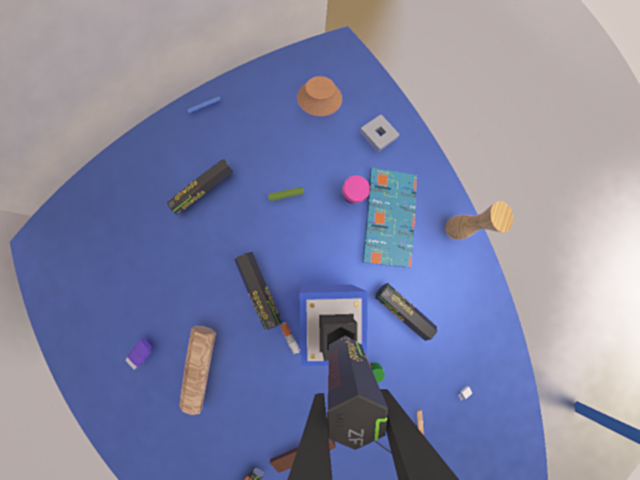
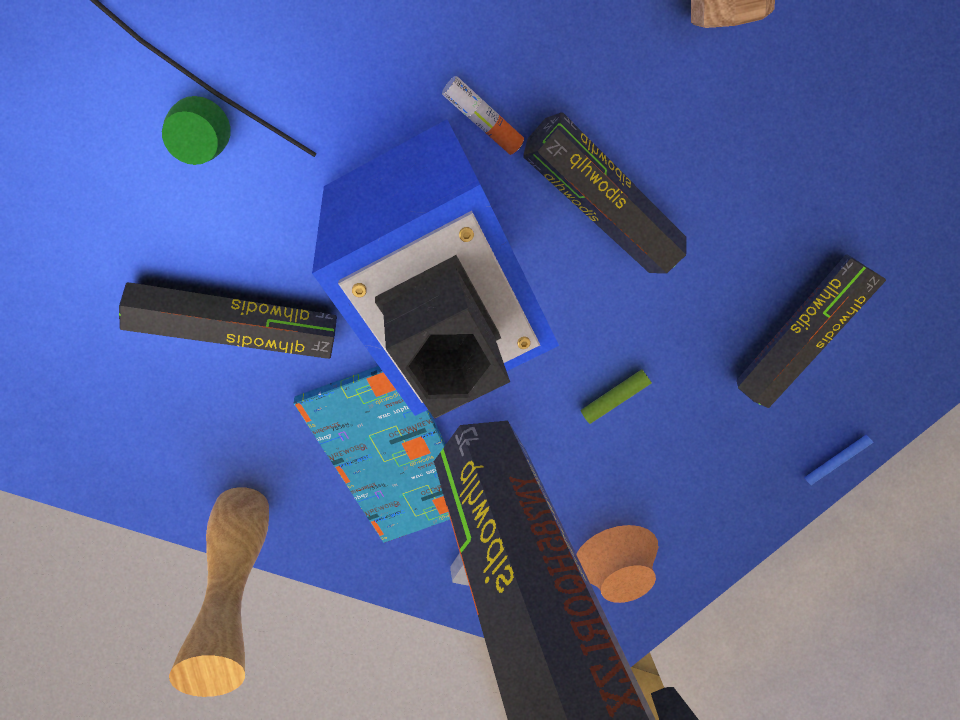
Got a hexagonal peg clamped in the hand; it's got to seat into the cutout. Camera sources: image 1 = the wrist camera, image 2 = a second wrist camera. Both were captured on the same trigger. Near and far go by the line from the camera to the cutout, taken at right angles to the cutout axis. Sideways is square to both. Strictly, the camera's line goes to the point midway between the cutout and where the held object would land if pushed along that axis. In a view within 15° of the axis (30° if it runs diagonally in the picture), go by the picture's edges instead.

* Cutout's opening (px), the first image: x=340, y=342
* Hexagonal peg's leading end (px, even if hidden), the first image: x=345, y=353
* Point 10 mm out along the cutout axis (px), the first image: x=342, y=345
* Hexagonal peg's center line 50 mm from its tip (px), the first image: x=349, y=378
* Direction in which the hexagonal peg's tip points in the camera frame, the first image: [0.08, 0.08, 0.99]
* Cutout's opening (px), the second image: x=450, y=366
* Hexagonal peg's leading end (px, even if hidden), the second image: x=480, y=454
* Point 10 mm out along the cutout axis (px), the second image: x=454, y=383
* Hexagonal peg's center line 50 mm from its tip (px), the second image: x=535, y=598
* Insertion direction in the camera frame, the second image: [-0.16, -0.54, 0.82]
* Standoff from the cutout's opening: 42.4 mm
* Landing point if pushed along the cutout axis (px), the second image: x=460, y=371
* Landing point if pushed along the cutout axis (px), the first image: x=338, y=338
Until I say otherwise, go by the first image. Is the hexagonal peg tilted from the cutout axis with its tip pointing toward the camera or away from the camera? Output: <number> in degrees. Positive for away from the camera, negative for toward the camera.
3.1
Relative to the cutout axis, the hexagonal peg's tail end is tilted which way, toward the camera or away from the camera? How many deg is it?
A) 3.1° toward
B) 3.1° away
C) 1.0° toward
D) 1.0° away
A
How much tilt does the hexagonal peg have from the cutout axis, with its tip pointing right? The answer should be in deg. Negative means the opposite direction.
4.1
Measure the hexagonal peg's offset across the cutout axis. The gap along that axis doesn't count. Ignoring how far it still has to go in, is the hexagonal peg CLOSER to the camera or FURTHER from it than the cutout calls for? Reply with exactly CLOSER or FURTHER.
CLOSER
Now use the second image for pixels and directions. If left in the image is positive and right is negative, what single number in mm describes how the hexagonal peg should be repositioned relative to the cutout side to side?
+3.0 mm
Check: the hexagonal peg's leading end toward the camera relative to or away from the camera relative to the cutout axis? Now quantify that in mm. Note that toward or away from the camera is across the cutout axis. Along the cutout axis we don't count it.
Away, 2.8 mm
